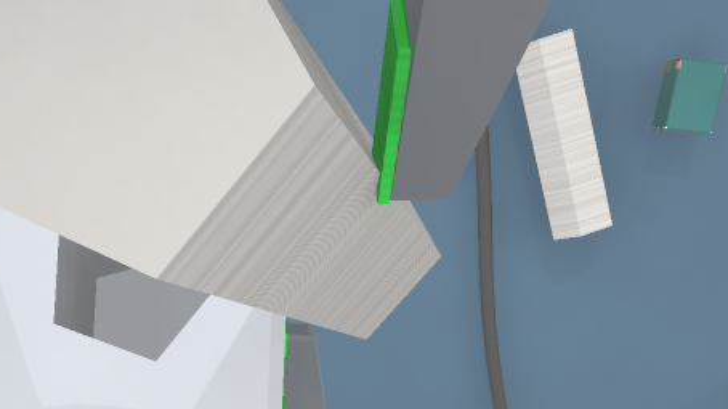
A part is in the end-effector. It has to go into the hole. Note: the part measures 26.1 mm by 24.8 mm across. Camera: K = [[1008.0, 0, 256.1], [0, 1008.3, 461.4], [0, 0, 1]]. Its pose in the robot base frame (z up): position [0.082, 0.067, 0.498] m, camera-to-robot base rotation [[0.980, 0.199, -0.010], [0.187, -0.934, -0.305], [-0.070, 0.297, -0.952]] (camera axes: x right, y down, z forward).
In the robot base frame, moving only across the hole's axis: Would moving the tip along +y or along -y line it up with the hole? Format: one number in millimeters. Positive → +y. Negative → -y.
-5.0

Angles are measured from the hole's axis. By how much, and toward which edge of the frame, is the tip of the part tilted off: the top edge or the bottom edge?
8° toward the top edge

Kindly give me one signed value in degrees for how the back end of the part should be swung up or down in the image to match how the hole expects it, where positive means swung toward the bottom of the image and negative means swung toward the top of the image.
-8°

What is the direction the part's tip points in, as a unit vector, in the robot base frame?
[0.24, -0.18, -0.95]

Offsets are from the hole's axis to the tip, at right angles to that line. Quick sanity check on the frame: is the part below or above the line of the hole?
Below

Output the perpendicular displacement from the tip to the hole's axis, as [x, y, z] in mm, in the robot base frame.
[-34.3, -5.0, 2.0]

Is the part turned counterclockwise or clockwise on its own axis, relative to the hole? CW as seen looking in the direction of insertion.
Clockwise

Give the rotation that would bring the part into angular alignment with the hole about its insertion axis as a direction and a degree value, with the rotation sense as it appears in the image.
anticlockwise 5 deg

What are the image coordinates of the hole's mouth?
x=131, y=273

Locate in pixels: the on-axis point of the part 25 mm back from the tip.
x=312, y=222

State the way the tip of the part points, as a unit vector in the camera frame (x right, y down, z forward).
[0.27, -0.07, 0.96]

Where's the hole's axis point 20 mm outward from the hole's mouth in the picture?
x=115, y=237

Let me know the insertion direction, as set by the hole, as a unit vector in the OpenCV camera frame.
[-0.01, 0.08, 1.00]

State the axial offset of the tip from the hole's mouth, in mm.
19.6 mm

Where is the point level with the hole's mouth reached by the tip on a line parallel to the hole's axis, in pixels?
x=337, y=282

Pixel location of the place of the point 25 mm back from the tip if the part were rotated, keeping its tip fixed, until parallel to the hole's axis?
x=368, y=191
